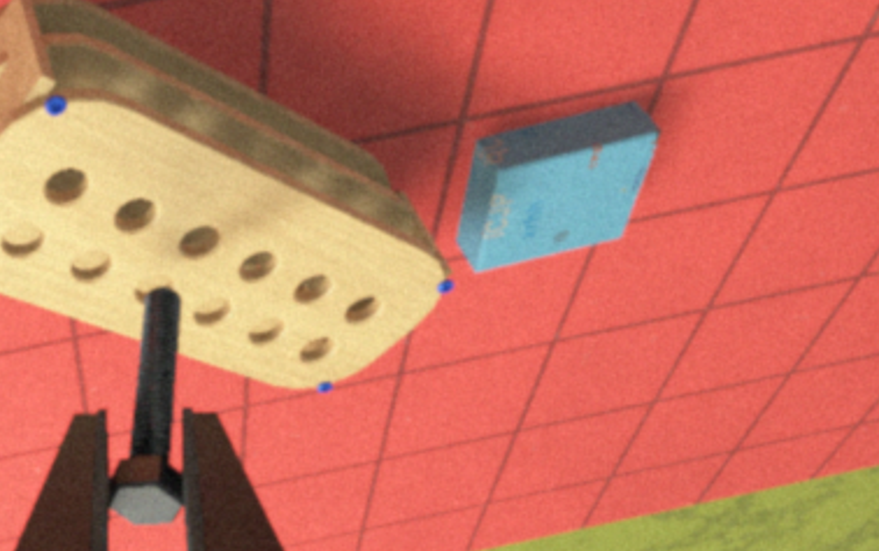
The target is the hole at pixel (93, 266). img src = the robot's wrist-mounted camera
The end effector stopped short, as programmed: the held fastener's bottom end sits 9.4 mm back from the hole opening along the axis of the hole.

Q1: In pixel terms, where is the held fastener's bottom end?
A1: (163,299)

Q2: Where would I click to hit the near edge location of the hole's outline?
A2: (88,253)

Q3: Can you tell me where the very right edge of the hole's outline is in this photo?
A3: (112,260)

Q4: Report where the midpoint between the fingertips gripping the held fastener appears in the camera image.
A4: (145,444)

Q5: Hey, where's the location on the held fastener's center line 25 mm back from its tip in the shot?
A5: (155,387)

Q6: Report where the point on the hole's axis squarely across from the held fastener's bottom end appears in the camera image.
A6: (102,298)

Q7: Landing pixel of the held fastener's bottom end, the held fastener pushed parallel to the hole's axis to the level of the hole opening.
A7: (152,267)

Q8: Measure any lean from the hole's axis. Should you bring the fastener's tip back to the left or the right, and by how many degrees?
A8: The left, 16°

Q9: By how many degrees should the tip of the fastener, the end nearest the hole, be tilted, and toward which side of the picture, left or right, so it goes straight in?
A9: 16° to the left

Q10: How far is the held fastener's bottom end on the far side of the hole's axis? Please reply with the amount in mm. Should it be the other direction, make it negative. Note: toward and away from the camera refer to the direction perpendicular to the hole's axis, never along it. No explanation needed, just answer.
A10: 6

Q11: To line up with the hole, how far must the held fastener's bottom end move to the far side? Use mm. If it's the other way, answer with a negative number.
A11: -6

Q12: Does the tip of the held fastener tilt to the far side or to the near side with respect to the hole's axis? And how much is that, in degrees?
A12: 8° to the far side
